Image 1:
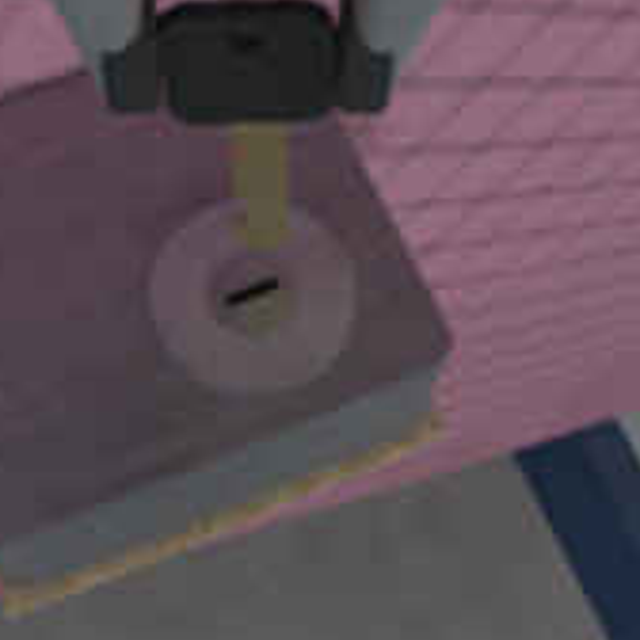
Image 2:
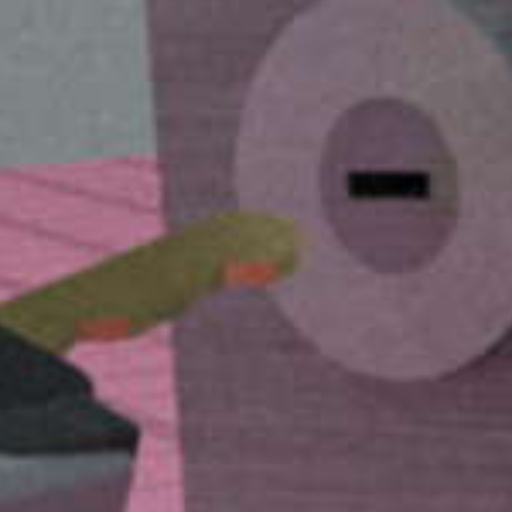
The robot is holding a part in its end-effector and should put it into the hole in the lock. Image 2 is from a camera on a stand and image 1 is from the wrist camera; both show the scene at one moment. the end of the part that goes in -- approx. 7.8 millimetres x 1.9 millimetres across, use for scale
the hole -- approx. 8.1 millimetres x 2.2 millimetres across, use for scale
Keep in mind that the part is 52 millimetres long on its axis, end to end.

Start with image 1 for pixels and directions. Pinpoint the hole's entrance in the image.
(252, 292)
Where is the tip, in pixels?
(264, 245)
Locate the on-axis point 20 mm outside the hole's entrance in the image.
(253, 238)
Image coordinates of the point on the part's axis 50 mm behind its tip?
(243, 22)
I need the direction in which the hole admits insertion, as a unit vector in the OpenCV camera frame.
[0.00, 0.47, 0.88]
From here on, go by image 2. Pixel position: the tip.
(285, 232)
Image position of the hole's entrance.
(388, 184)
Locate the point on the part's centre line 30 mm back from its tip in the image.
(27, 340)
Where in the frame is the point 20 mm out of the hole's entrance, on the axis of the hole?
(222, 215)
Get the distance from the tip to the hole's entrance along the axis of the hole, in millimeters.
9 mm
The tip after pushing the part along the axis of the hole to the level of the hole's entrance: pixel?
(361, 217)
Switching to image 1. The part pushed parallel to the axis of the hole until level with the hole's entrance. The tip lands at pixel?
(263, 270)
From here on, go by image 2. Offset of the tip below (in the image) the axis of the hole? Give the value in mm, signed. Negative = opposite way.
+2
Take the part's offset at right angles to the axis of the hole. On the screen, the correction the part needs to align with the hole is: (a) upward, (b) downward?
(a) upward
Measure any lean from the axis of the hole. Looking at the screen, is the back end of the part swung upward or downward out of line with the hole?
downward
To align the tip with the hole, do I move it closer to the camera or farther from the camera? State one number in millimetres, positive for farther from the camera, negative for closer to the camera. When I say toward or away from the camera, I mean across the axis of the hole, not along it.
-3
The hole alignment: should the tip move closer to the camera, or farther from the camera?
Closer
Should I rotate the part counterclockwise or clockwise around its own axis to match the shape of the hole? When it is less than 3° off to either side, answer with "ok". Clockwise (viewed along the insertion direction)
Counterclockwise
